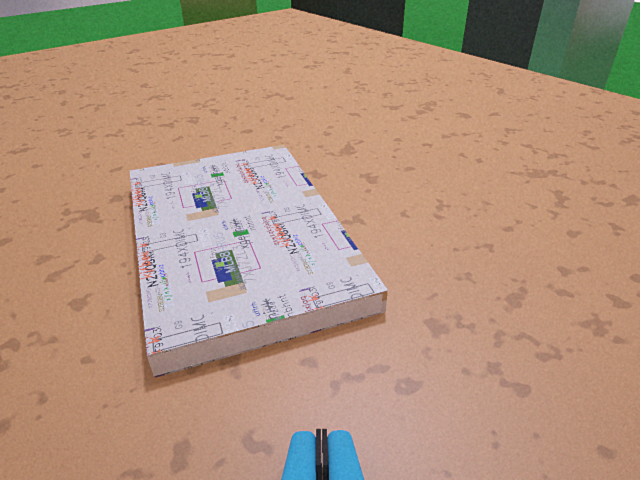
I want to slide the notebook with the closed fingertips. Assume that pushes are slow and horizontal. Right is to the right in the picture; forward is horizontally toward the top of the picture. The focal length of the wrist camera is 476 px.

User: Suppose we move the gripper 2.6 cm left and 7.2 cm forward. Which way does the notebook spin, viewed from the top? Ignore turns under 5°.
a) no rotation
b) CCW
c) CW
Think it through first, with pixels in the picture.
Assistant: The push goes from [321, 447] to [255, 278].
In the picture, it goes mostly up.
The center of mass is at [236, 229].
The push's line passes through the center of mass.
Pushing up, through the center of mass, slides it with almost no turn.
Answer: a
